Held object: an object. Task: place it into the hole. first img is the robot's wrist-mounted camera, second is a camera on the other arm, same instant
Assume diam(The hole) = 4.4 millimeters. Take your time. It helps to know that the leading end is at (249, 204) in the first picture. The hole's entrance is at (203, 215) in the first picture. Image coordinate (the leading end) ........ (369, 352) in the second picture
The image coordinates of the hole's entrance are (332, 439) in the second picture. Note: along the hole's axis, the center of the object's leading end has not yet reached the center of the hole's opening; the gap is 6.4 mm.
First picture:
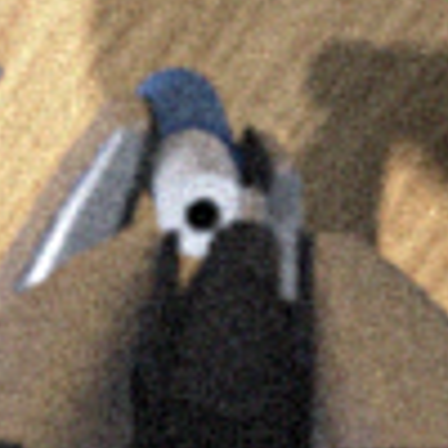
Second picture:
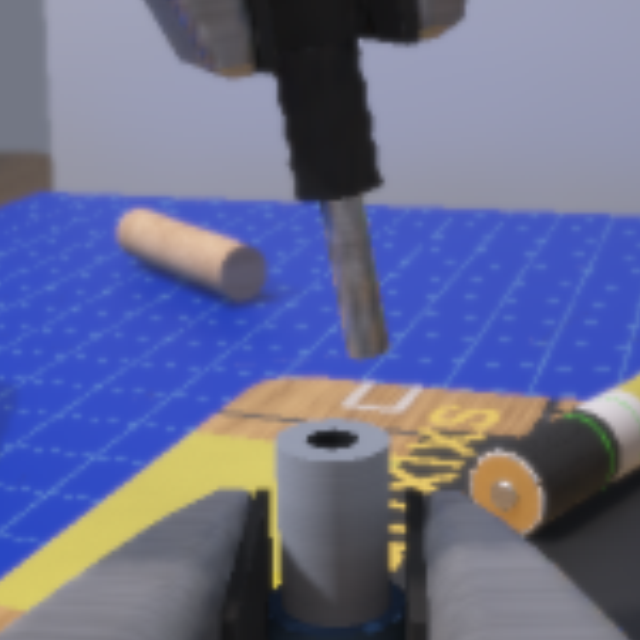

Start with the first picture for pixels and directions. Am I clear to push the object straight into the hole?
No. Swing the object's back end 8.7° to the right and 3.9° away from the viewer, pivoting on its leading end. Move the object 5 mm to the left and 2 mm away from the viewer. Then slide it straight in.
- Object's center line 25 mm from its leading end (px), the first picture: (239, 296)
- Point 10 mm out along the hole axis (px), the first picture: (212, 250)
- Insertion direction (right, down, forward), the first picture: [-0.17, -0.17, 0.97]
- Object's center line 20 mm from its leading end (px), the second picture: (328, 131)
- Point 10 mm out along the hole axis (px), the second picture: (330, 328)
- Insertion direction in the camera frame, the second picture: [0.00, 0.98, 0.19]
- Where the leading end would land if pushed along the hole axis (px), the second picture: (369, 419)
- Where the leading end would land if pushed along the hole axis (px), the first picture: (242, 184)
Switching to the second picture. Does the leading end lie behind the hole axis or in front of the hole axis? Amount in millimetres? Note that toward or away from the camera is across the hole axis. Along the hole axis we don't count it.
Behind, 5 mm
